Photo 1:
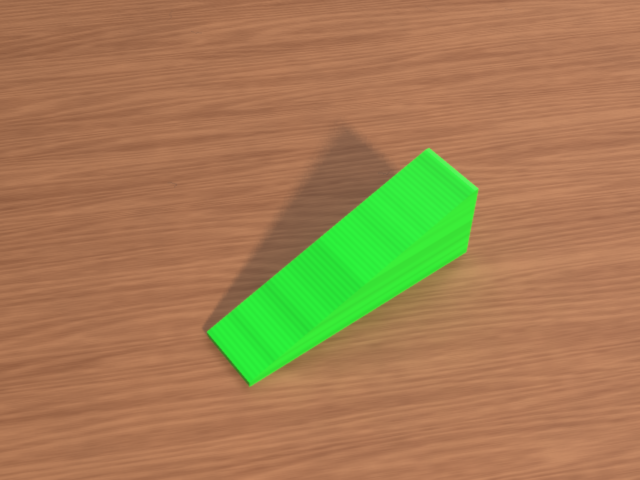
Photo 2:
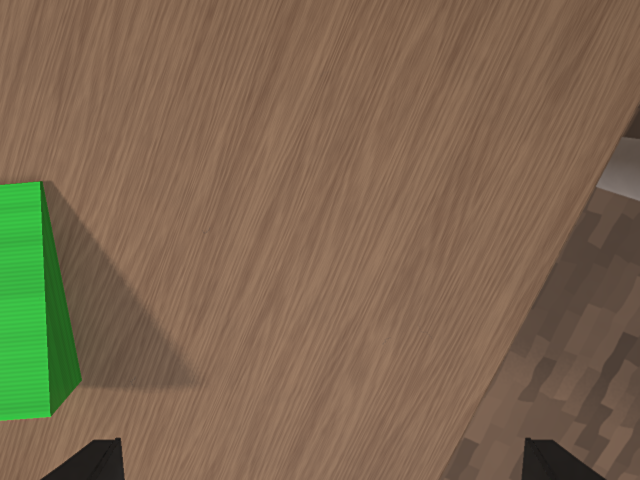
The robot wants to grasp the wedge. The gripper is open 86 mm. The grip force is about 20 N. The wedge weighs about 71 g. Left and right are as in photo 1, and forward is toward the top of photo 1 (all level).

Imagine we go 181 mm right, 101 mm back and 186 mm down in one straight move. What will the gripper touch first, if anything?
Nothing
